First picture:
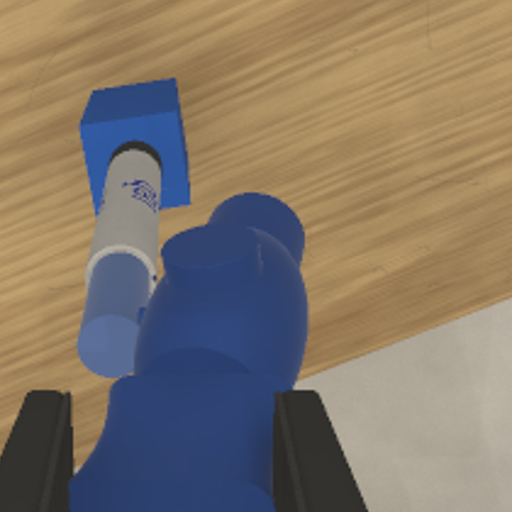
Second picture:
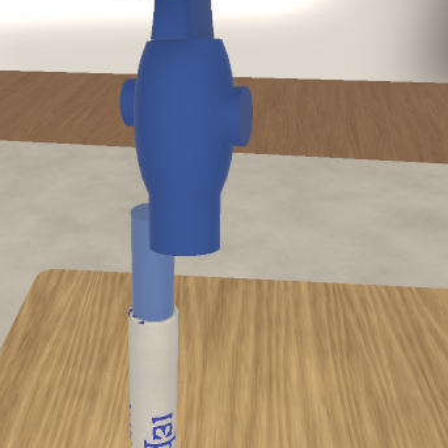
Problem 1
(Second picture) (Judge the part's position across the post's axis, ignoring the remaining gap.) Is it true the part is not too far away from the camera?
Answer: Yes

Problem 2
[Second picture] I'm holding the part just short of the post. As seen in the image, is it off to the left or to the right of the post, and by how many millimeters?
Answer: To the right, 8.4 mm

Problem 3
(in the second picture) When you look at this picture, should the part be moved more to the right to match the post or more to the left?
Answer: left

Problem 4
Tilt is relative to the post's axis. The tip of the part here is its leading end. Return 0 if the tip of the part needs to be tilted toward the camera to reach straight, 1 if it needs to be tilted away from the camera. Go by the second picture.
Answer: 1

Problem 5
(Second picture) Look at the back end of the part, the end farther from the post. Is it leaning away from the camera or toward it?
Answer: Away

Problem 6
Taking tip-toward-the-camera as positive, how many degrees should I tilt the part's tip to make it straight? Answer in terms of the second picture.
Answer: -14 degrees
